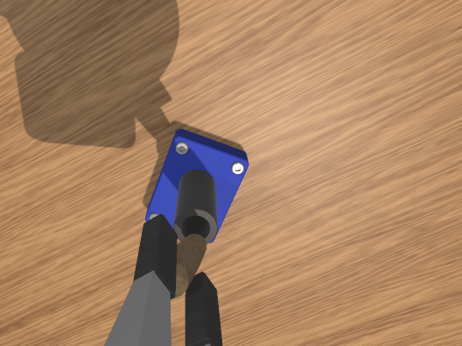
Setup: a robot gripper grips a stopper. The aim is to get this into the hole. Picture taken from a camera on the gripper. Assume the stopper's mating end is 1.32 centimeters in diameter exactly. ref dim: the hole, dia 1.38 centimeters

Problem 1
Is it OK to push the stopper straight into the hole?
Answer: No. Tilt the stopper's back end 11° right and 16° farther from the camera, pivoting on its tip. Shift the stopper 0.8 mm closer to the camera. Then push it straight in.

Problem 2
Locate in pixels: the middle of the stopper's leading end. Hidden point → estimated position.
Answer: [194, 245]

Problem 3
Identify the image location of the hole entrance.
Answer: [195, 228]

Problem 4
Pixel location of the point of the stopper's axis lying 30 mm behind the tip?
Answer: [178, 266]

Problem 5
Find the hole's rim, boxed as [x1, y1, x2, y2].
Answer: [180, 215, 210, 241]

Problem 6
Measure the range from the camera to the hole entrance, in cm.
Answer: 21.3 cm

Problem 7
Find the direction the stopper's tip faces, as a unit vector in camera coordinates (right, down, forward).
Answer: [0.23, -0.18, 0.96]

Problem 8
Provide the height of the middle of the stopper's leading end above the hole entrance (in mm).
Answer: 14.0 mm

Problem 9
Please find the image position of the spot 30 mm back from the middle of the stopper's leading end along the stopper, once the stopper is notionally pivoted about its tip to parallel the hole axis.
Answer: [193, 287]

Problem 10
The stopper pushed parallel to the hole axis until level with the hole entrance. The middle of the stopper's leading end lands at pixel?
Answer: [195, 229]
